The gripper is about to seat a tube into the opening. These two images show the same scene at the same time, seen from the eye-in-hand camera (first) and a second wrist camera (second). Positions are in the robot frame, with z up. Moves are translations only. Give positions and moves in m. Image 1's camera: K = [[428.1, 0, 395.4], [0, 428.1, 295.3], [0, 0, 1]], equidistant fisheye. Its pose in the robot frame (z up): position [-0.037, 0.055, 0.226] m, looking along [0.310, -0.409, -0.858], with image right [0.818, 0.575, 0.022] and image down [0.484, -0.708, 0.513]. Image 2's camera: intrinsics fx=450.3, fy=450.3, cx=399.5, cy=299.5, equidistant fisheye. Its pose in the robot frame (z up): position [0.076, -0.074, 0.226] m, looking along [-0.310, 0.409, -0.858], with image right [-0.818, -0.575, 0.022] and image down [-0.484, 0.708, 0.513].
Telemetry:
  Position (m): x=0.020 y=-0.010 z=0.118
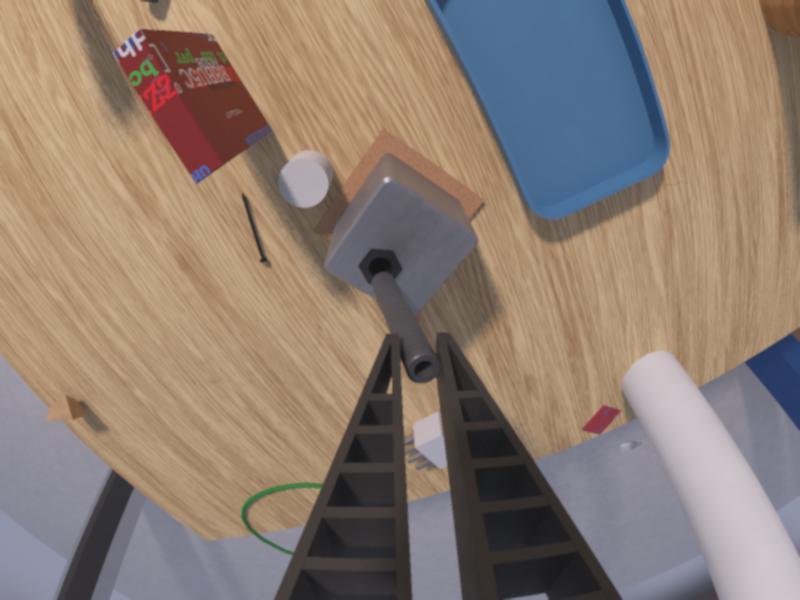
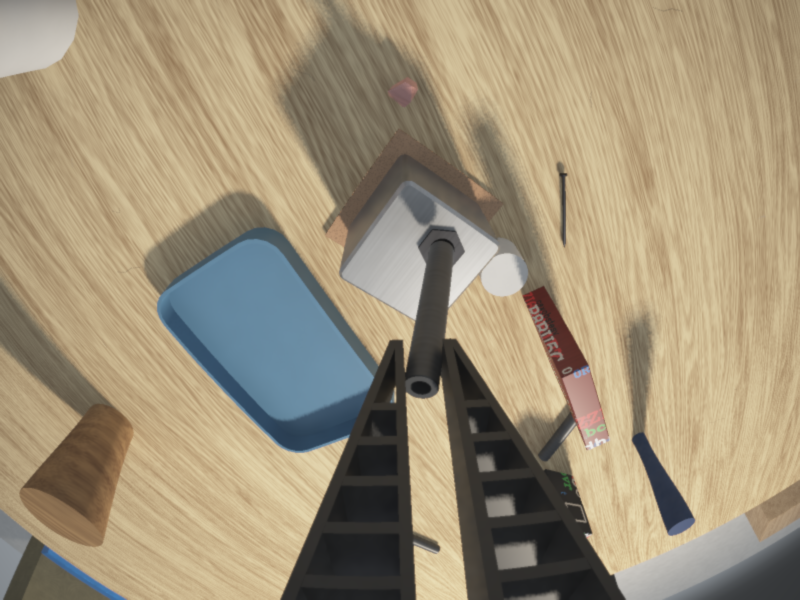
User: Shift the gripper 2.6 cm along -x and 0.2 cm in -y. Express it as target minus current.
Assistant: x=-0.026 y=-0.002 z=0.000
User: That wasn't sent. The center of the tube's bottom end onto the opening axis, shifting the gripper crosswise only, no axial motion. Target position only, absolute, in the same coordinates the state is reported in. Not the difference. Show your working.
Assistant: Now at x=0.020 y=-0.010 z=0.118
Move by x=-0.003 y=0.002 z=0.000
x: 0.020 - 0.003 = 0.017
y: -0.010 + 0.002 = -0.008
z: 0.118 + 0.000 = 0.118
Answer: x=0.017 y=-0.008 z=0.118
